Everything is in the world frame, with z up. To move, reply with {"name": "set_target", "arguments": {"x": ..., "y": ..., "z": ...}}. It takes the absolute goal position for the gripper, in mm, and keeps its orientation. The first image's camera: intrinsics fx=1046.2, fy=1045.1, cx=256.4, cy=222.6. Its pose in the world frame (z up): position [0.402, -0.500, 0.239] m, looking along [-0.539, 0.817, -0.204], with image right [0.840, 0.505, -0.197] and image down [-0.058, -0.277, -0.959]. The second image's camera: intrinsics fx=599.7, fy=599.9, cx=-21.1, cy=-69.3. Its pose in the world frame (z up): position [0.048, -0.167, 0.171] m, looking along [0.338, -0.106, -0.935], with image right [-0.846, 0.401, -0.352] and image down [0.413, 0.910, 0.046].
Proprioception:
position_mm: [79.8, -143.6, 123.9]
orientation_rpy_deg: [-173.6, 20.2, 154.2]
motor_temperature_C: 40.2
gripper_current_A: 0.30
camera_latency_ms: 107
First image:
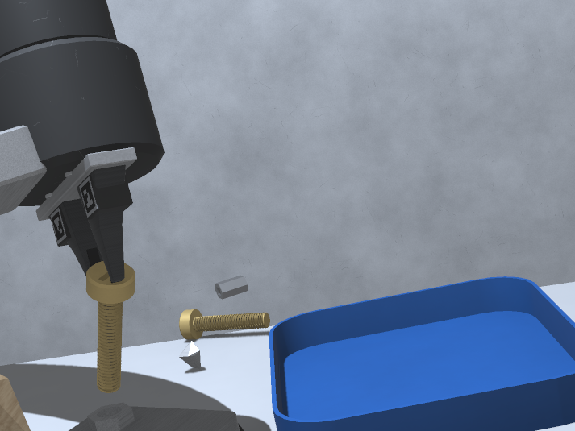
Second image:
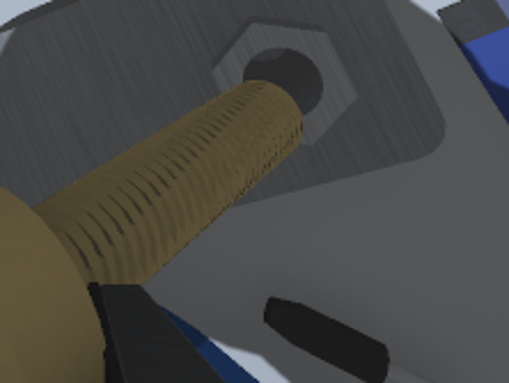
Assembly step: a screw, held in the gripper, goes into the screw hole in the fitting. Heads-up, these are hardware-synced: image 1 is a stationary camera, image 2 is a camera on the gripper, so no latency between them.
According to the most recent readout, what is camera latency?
107 ms
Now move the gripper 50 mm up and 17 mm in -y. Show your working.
Now at [79.8, -143.6, 123.9]
Move by [0.0, -17.0, 50.0]
x: 79.8 + 0.0 = 79.8
y: -143.6 - 17.0 = -160.6
z: 123.9 + 50.0 = 173.9
Answer: {"name": "set_target", "arguments": {"x": 79.8, "y": -160.6, "z": 173.9}}
